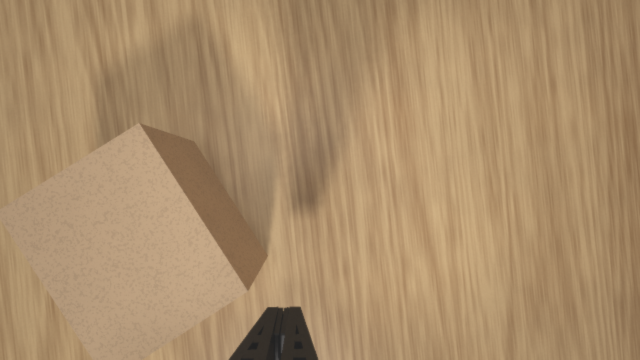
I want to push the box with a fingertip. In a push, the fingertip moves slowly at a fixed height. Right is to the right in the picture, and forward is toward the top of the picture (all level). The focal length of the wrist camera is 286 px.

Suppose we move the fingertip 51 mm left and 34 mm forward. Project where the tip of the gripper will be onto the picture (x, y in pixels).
[144, 230]

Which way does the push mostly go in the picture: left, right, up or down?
left

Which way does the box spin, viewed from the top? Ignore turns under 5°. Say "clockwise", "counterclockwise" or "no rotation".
counterclockwise

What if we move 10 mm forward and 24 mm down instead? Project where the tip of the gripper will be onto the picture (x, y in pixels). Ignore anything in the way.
[289, 273]

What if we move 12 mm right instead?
[315, 321]

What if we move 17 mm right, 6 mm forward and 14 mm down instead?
[327, 291]

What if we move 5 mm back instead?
[284, 336]
